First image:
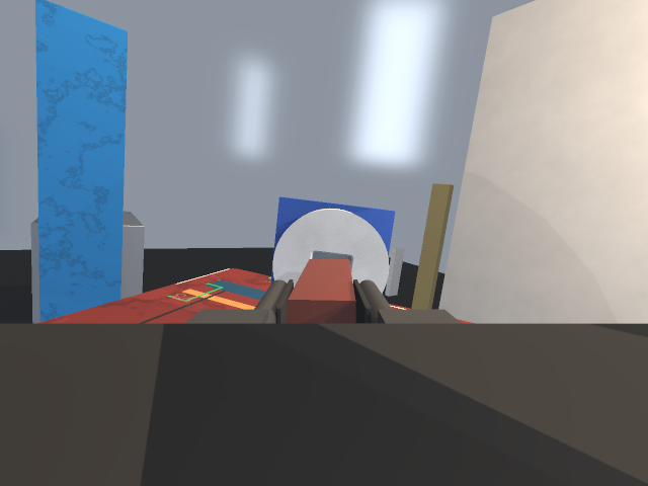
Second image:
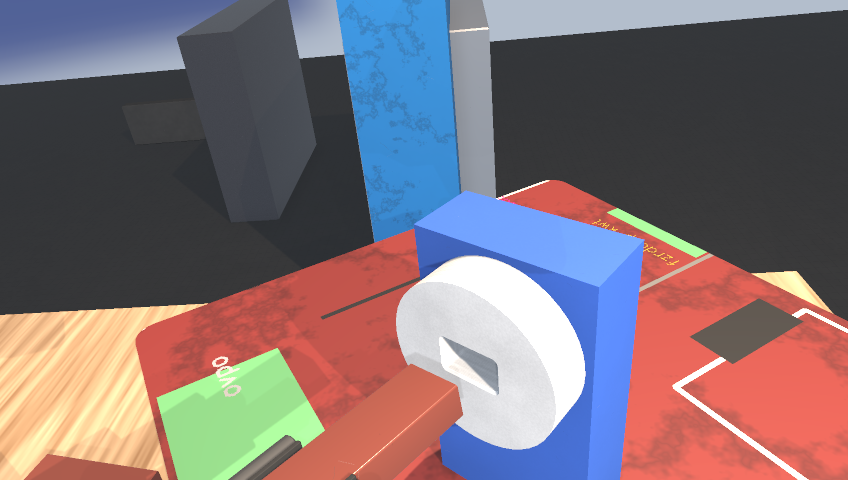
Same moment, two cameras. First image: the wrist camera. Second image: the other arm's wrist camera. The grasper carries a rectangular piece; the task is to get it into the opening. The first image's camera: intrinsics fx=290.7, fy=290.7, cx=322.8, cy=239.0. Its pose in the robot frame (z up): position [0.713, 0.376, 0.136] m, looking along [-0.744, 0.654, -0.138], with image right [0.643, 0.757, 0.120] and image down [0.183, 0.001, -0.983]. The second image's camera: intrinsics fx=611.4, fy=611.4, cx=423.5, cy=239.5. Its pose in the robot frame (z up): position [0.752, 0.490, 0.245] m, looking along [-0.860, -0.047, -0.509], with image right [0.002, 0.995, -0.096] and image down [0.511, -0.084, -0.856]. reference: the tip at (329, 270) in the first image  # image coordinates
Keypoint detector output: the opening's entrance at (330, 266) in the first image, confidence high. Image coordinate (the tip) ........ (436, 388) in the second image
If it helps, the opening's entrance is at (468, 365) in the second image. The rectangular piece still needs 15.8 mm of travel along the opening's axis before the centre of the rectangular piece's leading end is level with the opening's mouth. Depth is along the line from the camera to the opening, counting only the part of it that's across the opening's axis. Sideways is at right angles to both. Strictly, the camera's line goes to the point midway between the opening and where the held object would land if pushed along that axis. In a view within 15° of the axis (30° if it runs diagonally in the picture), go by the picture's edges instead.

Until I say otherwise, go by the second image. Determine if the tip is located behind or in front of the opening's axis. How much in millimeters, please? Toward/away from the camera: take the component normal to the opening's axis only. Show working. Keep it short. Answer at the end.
The second image: tip at (436, 388), opening at (468, 365)
The first image: tip at (329, 270), opening at (330, 266)
Let g be the gap along the axis, d the offset away from the second image's camera, and s the offset downward in the second image
s ≈ -1.7 mm
In the second image it looks 13.1 mm out along the axis: 0.83 g + 0.57 d = 13.1
In the first image it looks -1.2 mm across the axis (right is positive): -0.74 d + 0.67 s = -1.2
Solving: g = 15.7 mm, d = 0.1 mm
Answer: 0.1 mm behind
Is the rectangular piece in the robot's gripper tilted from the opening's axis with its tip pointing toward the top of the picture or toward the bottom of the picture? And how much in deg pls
3° down
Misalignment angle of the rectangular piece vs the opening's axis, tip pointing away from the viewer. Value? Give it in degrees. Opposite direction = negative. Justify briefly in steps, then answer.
If it were straight, the rectangular piece would be seen about 59° from end-on
It's seen about 61° from end-on
Its rear end leans 61 - 59 = 2° away from the viewer, so its tip points toward the viewer
Answer: -2
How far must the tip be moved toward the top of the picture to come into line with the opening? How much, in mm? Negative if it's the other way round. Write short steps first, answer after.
Tip at (436, 388), opening at (468, 365)
Gap along the axis ≈ 15.8 mm
Pushed straight in, it lands at (465, 361)
Its miss has a component of 4.9 px toward the top of the picture
Scale that way ≈ 2.92 px/mm
Offset = 4.9 / 2.92 = 1.7 mm
Answer: -1.7
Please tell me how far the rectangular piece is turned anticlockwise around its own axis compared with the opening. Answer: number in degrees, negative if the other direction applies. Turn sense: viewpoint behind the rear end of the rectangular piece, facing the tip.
7
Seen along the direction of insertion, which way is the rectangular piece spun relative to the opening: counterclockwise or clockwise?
It's spun counterclockwise.
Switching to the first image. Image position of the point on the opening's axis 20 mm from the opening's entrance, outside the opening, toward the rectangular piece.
(331, 274)
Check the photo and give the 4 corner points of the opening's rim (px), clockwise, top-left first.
(312, 251), (351, 256), (348, 280), (309, 275)
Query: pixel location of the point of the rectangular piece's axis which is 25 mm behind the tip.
(326, 284)
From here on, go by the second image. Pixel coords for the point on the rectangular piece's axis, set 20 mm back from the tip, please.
(393, 425)
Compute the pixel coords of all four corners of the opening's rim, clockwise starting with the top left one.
(440, 337), (495, 362), (496, 394), (444, 367)
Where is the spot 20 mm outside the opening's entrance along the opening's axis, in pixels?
(431, 400)
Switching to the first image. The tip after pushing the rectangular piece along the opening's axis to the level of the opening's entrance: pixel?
(328, 264)
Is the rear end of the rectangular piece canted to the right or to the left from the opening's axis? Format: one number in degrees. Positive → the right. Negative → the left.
-3
